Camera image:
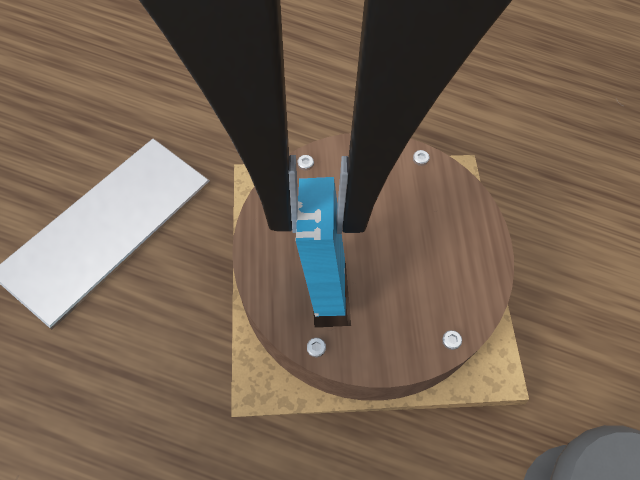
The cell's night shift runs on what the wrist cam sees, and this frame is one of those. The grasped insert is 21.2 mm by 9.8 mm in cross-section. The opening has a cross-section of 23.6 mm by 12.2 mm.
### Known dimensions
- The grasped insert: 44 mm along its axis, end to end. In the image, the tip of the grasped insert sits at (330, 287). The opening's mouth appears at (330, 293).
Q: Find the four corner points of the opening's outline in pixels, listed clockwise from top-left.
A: (310, 262), (345, 260), (351, 325), (314, 327)
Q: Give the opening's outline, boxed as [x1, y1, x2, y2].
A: [310, 260, 351, 327]
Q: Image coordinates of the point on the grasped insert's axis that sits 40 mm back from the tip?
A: (316, 215)
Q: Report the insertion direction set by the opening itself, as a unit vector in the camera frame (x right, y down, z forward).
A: [-0.02, 0.45, 0.90]
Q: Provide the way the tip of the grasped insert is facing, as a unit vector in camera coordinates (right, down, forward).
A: [0.11, 0.56, 0.82]
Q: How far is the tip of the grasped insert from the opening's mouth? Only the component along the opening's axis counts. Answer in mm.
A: 4.2 mm
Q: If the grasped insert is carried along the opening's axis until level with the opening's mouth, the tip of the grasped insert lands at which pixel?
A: (330, 291)
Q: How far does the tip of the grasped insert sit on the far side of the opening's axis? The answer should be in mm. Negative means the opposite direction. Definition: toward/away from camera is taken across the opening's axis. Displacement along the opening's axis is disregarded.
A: +0.5
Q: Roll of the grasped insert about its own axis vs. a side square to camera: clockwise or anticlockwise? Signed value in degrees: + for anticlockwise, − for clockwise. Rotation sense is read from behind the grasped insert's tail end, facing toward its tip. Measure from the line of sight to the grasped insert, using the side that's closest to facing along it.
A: -10
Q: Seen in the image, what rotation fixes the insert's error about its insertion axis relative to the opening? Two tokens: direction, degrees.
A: anticlockwise 4
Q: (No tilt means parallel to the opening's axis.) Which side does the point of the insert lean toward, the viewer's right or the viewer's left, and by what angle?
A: The viewer's right, 8°
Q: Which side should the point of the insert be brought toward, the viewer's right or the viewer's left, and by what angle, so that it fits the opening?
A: The viewer's left, 8°
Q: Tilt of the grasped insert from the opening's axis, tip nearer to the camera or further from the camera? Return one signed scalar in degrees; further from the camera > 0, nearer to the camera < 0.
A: -7
